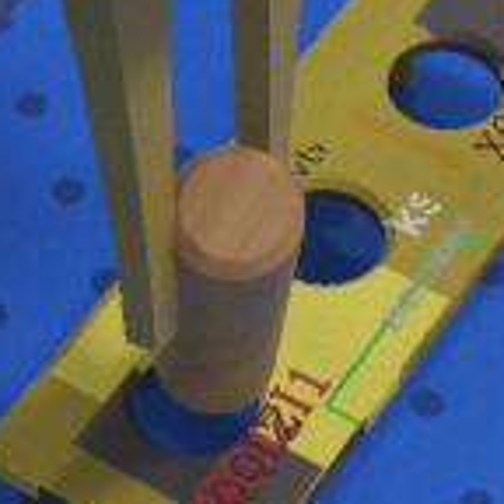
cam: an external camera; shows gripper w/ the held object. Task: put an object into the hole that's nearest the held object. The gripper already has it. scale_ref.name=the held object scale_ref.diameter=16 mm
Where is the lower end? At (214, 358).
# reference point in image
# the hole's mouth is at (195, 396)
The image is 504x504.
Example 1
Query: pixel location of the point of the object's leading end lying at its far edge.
(214, 313)
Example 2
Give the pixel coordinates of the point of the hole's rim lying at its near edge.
(195, 449)
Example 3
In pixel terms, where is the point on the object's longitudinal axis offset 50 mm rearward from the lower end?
(230, 236)
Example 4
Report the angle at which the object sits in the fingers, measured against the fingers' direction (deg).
35 deg
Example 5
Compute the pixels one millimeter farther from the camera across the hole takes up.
6.3
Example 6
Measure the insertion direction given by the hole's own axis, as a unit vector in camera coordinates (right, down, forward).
[0.03, 0.58, 0.81]
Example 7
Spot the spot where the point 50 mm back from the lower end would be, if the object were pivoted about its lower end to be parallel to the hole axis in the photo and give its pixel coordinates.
(216, 117)
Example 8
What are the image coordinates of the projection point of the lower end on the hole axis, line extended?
(195, 369)
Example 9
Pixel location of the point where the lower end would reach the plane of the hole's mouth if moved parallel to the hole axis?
(214, 385)
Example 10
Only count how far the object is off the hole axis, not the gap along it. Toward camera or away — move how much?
1.8 mm toward the camera.
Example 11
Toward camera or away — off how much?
1.8 mm away from the camera.
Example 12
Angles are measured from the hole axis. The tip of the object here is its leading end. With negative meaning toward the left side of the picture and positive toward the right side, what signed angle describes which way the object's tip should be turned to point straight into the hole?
+2°
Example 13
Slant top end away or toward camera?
away
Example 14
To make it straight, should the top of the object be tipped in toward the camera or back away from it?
It should be tipped 18 degrees back away from the camera.
